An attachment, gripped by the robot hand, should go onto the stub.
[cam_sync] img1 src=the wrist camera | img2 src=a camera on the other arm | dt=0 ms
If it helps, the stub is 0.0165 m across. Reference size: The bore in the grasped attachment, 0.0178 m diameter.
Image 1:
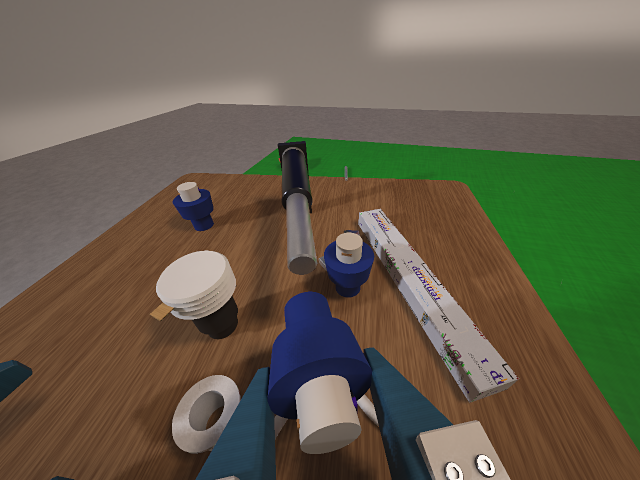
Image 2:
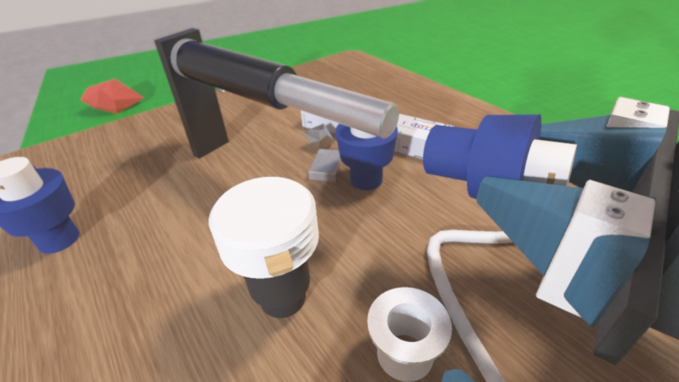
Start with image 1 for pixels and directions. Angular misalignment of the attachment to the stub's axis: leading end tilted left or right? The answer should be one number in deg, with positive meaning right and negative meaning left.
-4.6

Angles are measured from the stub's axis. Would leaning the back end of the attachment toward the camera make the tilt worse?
Yes

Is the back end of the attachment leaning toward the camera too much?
Yes

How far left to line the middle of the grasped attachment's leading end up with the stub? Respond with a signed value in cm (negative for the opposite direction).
0.02

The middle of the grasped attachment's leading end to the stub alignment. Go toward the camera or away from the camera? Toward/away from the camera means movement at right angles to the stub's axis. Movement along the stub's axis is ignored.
Toward

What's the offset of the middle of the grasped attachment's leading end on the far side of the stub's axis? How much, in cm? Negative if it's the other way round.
0.71
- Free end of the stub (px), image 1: (302, 265)
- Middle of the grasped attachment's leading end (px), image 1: (306, 307)
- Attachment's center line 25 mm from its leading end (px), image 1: (315, 354)
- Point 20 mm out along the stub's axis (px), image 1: (305, 296)
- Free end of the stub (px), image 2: (390, 121)
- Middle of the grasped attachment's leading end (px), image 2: (432, 149)
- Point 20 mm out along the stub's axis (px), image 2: (430, 134)
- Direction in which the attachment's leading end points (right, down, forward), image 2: [-0.83, -0.20, 0.52]
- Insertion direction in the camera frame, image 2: [-0.79, -0.36, 0.50]
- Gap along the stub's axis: 2.17 cm
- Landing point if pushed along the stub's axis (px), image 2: (390, 135)
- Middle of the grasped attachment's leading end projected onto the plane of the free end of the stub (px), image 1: (303, 274)
